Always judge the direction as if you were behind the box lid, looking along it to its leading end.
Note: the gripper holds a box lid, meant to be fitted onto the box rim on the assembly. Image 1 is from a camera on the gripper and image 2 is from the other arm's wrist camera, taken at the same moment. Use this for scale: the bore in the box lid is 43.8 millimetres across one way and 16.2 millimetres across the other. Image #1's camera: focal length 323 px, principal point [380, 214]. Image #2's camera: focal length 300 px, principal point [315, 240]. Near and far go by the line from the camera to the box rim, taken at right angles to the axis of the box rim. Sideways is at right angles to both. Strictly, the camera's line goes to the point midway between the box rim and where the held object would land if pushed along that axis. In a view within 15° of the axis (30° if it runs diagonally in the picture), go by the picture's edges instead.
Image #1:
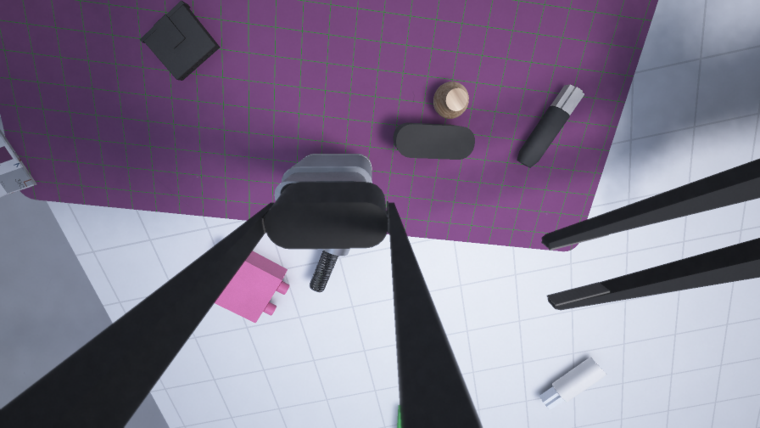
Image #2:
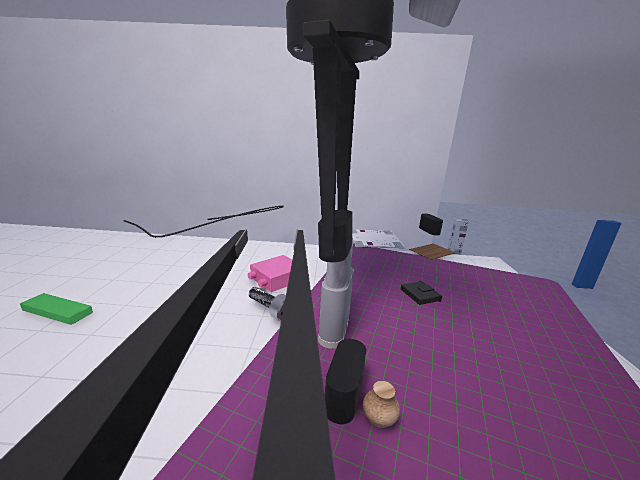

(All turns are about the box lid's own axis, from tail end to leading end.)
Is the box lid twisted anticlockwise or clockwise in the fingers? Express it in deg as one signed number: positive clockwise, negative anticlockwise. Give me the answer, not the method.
0
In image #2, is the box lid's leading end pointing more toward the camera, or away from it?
away
